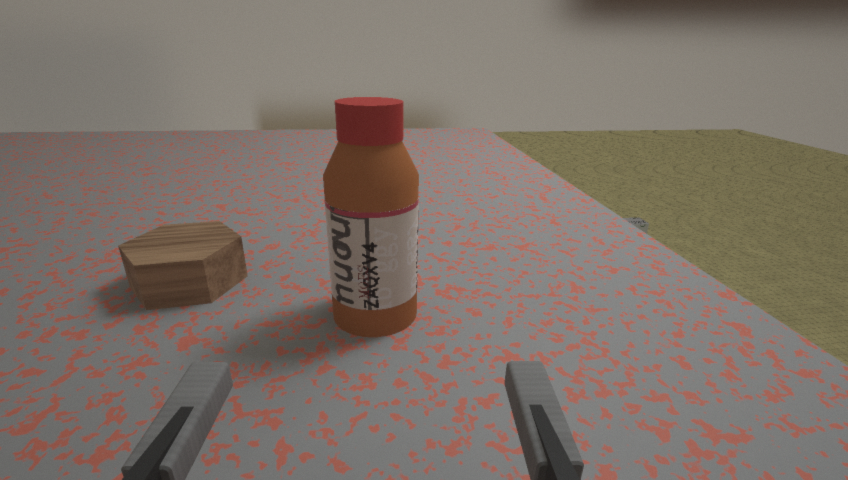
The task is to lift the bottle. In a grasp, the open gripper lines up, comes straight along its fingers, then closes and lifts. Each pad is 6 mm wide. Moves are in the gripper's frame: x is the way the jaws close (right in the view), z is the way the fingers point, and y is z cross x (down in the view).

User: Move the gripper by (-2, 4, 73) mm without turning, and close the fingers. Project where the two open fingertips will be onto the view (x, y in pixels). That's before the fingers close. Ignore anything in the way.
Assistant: (290, 260) and (465, 261)

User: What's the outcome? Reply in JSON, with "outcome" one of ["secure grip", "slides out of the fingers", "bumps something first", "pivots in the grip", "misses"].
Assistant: {"outcome": "misses"}
